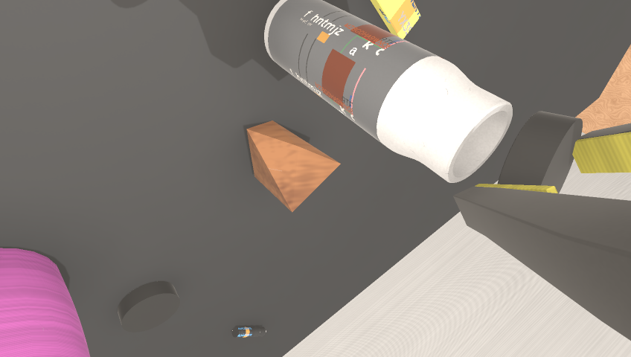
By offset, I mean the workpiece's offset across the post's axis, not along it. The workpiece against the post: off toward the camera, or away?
away
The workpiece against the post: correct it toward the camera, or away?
toward the camera
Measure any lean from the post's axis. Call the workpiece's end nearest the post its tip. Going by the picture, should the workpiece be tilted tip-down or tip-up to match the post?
tip-up
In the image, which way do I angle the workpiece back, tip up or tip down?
Tip up
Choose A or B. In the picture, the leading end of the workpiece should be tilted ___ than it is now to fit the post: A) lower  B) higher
B
